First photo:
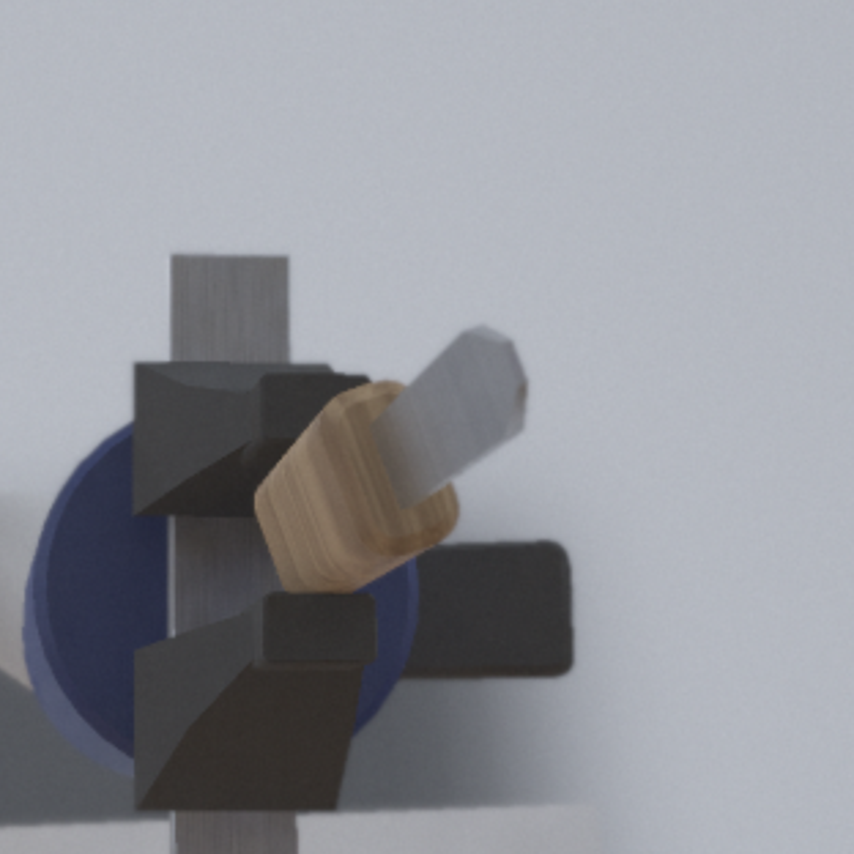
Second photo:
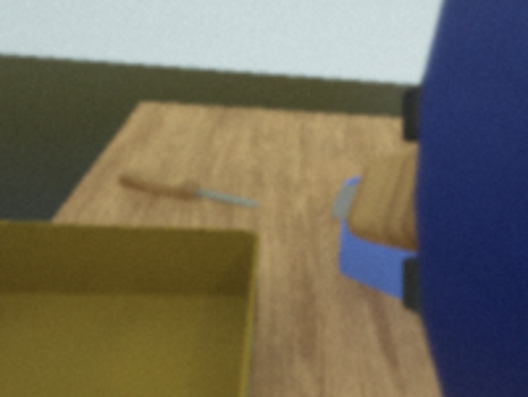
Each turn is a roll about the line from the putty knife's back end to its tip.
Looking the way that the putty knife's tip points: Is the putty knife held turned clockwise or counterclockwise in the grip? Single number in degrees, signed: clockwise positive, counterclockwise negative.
20
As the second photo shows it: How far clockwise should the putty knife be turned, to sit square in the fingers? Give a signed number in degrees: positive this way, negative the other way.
-20
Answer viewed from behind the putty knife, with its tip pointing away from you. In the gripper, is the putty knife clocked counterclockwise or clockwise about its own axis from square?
clockwise
